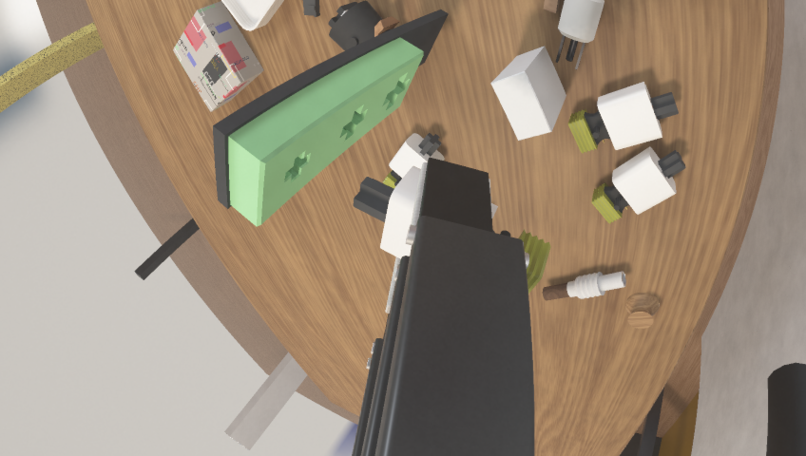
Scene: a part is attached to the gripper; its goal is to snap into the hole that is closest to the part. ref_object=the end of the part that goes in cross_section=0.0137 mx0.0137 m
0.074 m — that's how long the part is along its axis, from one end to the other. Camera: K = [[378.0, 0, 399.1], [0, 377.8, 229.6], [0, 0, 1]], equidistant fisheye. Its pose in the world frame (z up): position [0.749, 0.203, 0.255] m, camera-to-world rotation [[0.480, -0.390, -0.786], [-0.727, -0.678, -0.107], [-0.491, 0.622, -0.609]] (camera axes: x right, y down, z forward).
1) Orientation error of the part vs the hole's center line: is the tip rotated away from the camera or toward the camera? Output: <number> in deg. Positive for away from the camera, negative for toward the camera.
+8
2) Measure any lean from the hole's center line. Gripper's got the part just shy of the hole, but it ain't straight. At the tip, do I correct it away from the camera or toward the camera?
Toward
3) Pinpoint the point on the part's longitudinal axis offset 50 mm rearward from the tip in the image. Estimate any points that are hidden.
(477,249)
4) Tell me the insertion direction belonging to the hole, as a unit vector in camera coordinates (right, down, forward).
[-0.81, -0.59, 0.05]
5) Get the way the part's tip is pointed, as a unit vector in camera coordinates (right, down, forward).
[-0.88, -0.45, 0.18]
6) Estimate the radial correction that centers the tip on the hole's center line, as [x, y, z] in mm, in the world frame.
[-4.3, -0.8, 6.0]
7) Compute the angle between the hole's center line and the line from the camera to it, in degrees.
69°
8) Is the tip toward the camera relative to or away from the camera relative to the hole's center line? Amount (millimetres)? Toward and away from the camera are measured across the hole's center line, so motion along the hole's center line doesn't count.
0 mm
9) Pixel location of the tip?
(362,191)
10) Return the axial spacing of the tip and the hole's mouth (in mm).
28 mm
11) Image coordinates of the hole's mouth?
(297,167)
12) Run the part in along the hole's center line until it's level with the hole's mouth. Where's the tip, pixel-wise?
(308,152)
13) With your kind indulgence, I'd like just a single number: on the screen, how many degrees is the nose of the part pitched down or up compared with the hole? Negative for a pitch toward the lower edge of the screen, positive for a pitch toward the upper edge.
-9°
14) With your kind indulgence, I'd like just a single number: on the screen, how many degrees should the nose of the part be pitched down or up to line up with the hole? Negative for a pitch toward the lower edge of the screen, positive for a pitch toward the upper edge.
+9°
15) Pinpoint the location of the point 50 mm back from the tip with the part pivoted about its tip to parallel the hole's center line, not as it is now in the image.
(465,267)
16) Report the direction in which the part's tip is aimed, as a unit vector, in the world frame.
[-0.39, 0.92, 0.04]
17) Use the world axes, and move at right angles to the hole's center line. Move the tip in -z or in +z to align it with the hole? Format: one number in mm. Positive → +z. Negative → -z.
+6
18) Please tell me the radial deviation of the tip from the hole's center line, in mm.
7 mm
